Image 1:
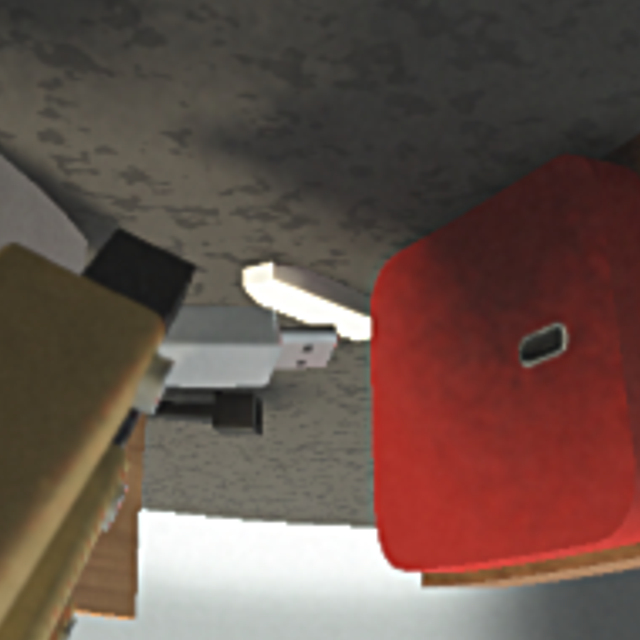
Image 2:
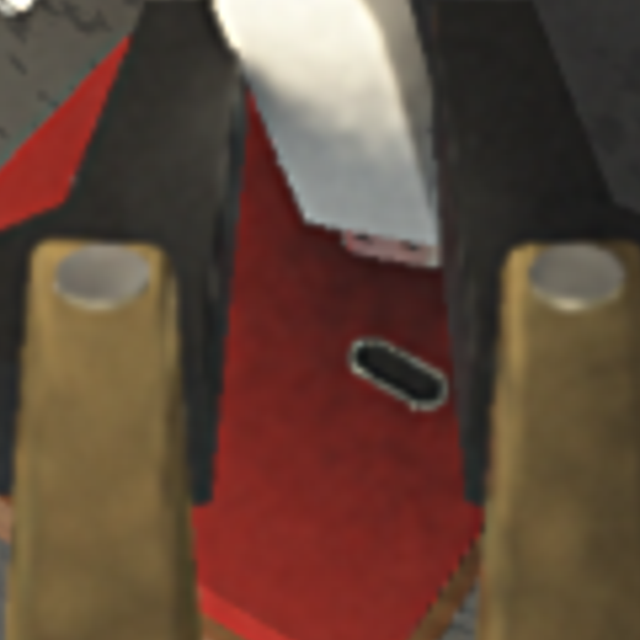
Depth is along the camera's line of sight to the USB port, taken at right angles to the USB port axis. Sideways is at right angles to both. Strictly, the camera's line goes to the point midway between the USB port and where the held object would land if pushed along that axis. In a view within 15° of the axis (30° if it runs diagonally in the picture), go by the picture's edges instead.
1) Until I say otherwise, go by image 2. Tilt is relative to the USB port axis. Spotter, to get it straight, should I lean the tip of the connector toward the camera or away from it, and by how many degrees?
Toward the camera, 4°
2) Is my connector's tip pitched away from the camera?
Yes.
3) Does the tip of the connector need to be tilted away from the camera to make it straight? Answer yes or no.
no
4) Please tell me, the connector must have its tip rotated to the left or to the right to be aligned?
To the left.
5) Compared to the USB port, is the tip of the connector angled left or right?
Right.
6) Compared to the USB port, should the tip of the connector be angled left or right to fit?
Left.
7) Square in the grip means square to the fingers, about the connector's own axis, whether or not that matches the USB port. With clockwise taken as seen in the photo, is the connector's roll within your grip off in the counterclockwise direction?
No
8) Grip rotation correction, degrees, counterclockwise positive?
+18°
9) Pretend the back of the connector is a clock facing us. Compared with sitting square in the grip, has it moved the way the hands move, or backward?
It has moved the way the hands move, 18°.
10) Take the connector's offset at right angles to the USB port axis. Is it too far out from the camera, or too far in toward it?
Too far in toward the camera, 3 mm.
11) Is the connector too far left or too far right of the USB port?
left
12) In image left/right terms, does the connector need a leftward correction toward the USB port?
No
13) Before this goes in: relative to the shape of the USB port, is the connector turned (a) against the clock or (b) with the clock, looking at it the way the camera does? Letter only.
a
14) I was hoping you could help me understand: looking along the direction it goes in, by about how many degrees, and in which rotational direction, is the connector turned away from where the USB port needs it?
15° counterclockwise
